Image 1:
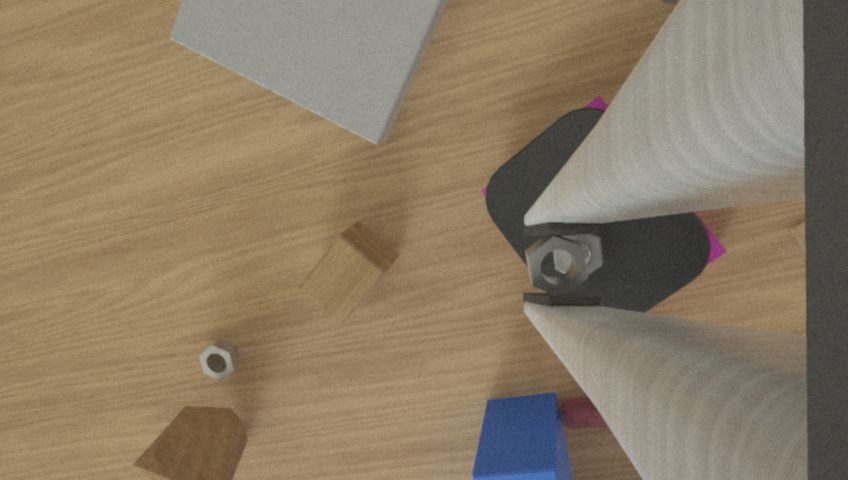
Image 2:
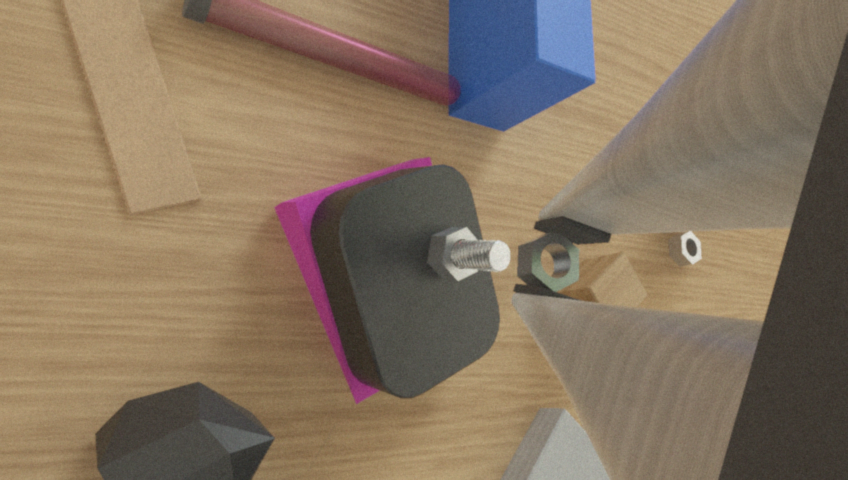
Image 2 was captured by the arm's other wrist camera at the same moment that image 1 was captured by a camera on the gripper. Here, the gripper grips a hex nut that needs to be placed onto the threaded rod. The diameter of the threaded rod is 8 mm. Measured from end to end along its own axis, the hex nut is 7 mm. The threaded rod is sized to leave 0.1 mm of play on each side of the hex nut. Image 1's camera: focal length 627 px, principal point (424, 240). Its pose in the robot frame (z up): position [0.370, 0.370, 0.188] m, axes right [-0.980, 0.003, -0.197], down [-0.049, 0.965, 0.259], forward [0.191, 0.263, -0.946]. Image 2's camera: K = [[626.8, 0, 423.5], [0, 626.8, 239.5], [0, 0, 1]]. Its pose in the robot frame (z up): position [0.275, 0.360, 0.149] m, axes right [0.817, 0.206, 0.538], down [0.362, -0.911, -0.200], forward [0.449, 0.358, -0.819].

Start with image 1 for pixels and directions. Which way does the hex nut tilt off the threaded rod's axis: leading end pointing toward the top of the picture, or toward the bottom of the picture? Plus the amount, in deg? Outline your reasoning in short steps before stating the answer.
Leading end at (553, 260)
10 mm back along its center line: (560, 270)
If it were straight, that would be at (547, 265)
The difference has a component of 4.6 px toward the bottom of the picture
At about 4.38 px/mm, that's 4.6 / 4.38 = 1.1 mm
Its rear end leans asin(1.1 / 10) = 6° that way, so its leading end points toward the top of the picture
So: 6° up

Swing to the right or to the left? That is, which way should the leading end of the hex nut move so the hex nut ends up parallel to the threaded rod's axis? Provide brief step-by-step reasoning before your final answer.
Leading end at (553, 260)
10 mm back along its center line: (560, 270)
If it were straight, that would be at (547, 265)
The difference has a component of 13.2 px to the right
At about 4.46 px/mm, that's 13.2 / 4.46 = 3.0 mm
Its rear end leans asin(3.0 / 10) = 17° that way, so its leading end points to the left
So: Right

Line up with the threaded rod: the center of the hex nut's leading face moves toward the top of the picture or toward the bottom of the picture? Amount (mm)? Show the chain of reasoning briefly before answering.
Leading end at (553, 260), threaded rod at (570, 259)
Gap along the axis ≈ 11.3 mm
Pushed straight on, it lands at (560, 256)
Its miss has a component of 3.0 px toward the top of the picture
Scale that way ≈ 3.85 px/mm
Offset = 3.0 / 3.85 = 0.8 mm
So: 0.8 mm down

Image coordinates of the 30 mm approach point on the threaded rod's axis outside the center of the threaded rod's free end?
(552, 274)

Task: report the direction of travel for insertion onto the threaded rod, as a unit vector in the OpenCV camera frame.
[0.34, -0.07, 0.94]

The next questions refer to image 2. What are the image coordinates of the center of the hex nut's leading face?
(539, 264)

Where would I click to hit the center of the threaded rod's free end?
(500, 256)

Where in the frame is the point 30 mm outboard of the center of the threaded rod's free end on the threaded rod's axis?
(598, 262)

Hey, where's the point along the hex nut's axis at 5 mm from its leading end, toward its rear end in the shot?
(551, 261)

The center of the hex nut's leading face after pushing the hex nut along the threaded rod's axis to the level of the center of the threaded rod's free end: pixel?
(506, 262)

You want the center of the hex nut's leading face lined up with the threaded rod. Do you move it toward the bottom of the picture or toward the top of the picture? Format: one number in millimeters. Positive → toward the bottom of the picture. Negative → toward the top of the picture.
-1.5

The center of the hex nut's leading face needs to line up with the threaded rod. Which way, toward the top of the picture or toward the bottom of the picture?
Up
